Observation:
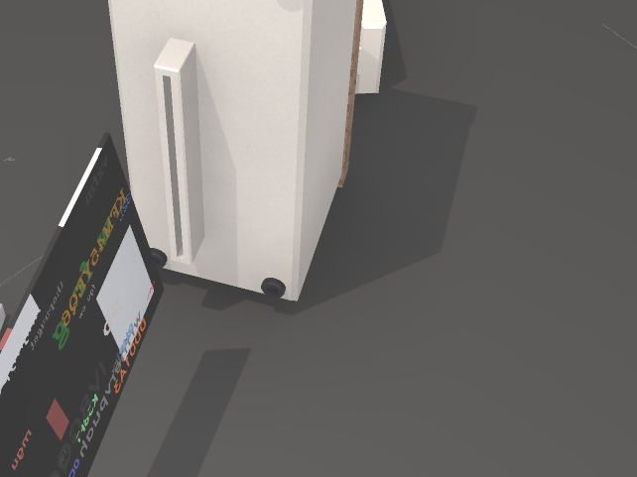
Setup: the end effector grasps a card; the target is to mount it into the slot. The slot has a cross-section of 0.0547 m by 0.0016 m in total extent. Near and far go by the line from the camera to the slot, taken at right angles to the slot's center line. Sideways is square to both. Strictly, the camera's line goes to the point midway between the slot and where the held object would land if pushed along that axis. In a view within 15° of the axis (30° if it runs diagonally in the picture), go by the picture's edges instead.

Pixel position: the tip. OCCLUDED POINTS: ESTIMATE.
[138, 218]
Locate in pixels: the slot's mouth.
[173, 175]
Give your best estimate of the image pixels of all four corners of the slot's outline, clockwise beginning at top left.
[162, 78], [170, 79], [183, 256], [176, 255]
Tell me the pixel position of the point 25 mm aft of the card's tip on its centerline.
[87, 331]
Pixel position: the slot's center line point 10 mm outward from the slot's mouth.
[156, 209]
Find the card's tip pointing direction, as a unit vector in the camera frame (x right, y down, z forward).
[0.30, -0.76, 0.57]
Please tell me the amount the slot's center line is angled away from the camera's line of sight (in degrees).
50.9
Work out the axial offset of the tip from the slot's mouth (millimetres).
17.4
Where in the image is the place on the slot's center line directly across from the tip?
[142, 236]
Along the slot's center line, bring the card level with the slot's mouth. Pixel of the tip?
[170, 156]
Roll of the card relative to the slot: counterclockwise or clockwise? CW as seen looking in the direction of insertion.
counterclockwise
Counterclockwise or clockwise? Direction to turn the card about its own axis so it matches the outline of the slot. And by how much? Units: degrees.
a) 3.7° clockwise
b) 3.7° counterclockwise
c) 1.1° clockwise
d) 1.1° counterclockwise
a
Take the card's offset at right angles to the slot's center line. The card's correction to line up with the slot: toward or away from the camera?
Away
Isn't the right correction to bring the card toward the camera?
No
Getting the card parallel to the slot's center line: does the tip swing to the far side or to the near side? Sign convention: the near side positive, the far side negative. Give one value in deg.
-8.5
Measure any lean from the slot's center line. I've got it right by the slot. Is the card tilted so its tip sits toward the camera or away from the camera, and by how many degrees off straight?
Tip toward the camera, 8.5°
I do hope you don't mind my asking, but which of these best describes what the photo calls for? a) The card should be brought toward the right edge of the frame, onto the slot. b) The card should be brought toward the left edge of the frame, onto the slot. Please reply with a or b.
a
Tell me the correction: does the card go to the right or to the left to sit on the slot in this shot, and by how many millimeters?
To the right, 2.4 millimeters
